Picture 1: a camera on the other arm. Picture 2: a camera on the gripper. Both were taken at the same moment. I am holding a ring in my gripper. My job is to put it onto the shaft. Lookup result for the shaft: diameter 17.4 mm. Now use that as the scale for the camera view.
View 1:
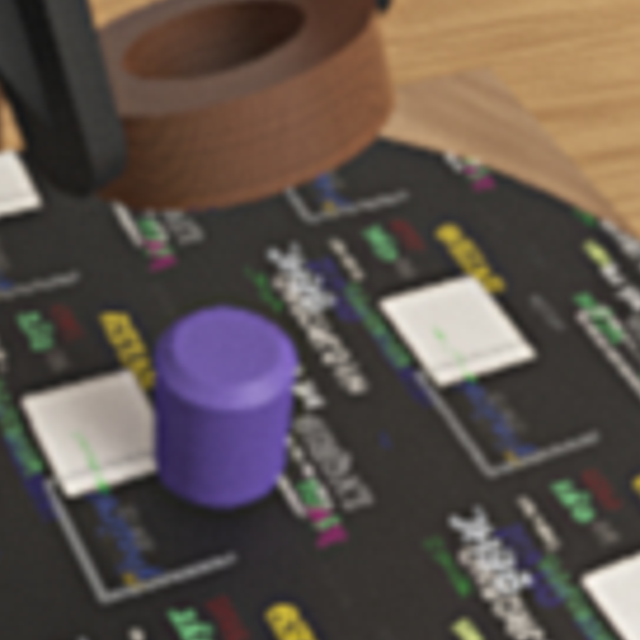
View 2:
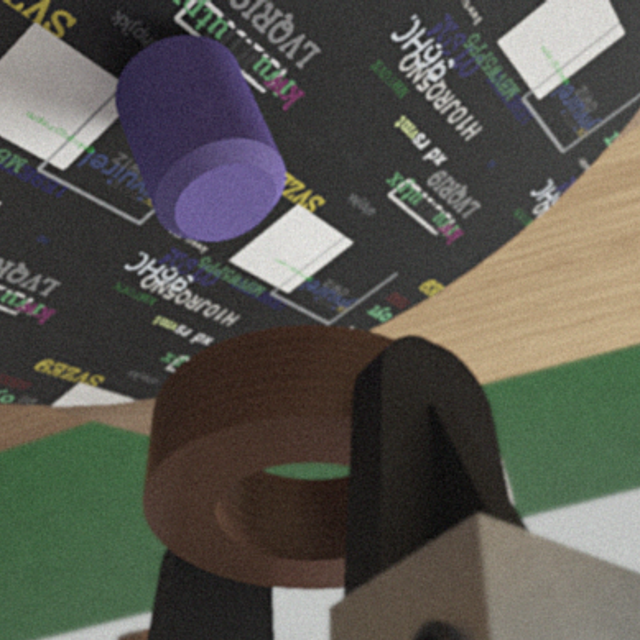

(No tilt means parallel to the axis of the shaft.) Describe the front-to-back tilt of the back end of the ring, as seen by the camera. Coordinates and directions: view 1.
Leaning away from the camera
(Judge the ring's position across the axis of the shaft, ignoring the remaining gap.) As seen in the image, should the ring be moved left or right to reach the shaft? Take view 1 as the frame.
Right
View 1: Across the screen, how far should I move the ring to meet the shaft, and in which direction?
0.9 mm to the right
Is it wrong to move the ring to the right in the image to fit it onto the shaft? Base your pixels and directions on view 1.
No
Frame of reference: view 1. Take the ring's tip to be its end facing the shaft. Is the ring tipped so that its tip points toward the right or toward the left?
Its tip points toward the right.
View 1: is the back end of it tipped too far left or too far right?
left
